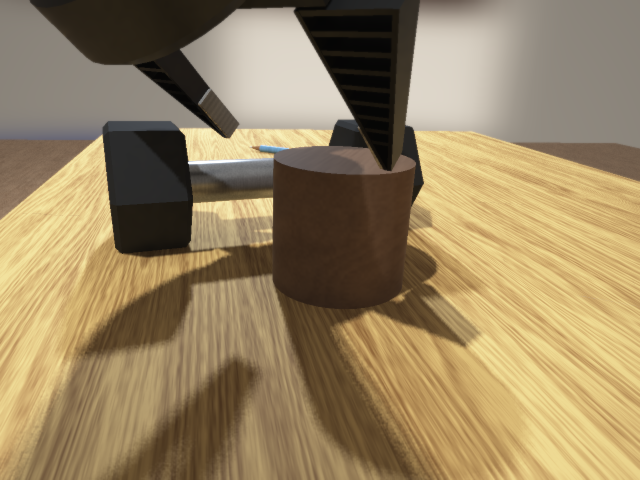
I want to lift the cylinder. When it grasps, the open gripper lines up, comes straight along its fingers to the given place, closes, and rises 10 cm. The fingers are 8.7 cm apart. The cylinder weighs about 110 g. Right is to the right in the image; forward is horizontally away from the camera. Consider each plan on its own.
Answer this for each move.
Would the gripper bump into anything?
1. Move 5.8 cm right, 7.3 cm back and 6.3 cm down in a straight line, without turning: Yes
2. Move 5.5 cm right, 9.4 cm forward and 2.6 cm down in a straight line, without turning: Yes
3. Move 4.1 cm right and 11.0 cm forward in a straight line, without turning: No
